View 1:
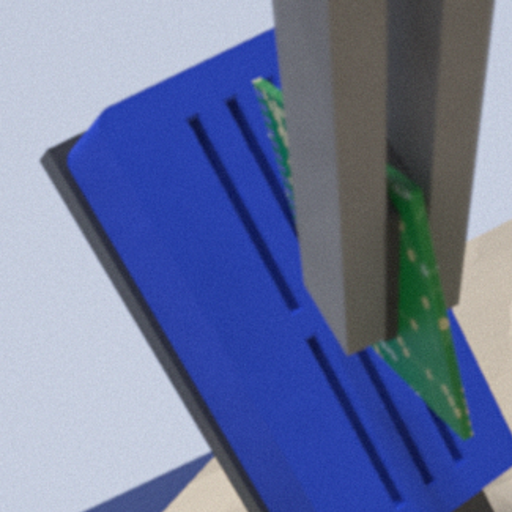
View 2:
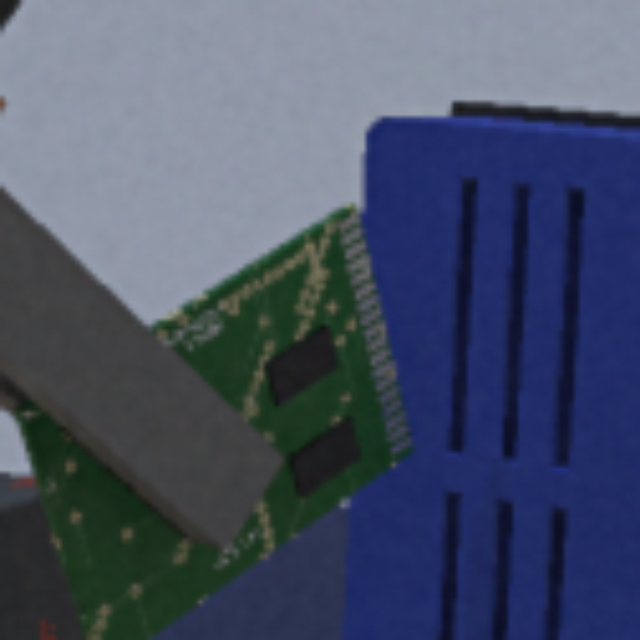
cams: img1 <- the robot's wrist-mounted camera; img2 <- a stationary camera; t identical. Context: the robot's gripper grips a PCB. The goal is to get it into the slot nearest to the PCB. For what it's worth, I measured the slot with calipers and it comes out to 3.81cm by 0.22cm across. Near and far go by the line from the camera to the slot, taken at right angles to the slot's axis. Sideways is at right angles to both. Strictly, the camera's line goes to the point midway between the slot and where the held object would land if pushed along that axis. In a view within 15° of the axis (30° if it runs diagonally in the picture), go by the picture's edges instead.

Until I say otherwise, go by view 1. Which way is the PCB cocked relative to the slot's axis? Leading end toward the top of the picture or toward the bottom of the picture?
up
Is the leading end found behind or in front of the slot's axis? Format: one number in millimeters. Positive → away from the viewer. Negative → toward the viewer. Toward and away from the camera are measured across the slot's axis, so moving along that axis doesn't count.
0.1
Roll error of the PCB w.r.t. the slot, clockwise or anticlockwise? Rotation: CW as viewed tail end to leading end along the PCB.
clockwise
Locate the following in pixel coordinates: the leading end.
[290, 192]
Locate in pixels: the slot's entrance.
[246, 217]
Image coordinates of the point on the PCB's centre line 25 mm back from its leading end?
[348, 243]
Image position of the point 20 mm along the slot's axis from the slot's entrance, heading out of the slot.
[288, 192]
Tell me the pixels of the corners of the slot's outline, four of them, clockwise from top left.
[188, 120], [198, 115], [301, 307], [292, 312]
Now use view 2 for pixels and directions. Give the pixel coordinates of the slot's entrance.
[461, 318]
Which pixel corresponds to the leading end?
[383, 329]
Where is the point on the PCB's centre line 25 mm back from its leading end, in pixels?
[247, 419]
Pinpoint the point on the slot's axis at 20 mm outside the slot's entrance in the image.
[385, 328]
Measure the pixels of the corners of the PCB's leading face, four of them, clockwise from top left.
[349, 202], [358, 204], [415, 450], [406, 447]
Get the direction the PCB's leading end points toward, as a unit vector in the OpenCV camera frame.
[0.60, -0.48, 0.64]
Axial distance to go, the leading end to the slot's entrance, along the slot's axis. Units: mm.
20.6 mm
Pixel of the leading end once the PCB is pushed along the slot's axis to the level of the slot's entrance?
[461, 319]
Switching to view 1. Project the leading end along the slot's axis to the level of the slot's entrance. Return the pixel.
[247, 217]
